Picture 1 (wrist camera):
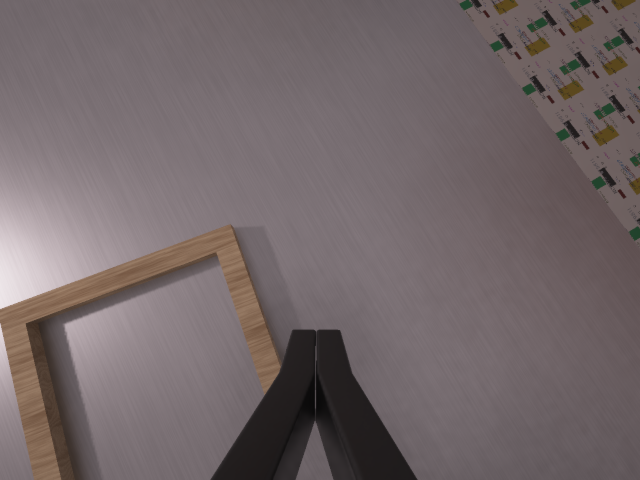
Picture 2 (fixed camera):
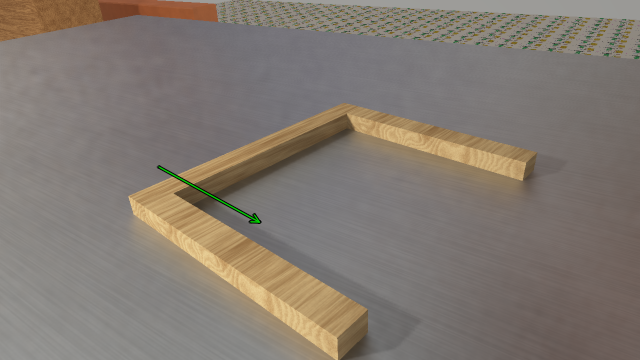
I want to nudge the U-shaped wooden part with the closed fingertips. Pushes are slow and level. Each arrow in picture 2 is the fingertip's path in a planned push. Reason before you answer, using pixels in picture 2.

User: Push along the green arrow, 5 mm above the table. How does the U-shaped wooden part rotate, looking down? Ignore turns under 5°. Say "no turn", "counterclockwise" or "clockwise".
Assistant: Center of mass: [314, 171]
Path: [158, 166] to [259, 222]
Looking along the push, its line passes 50 mm right of the center of mass.
Pushing on the right turns it counterclockwise.
Answer: counterclockwise
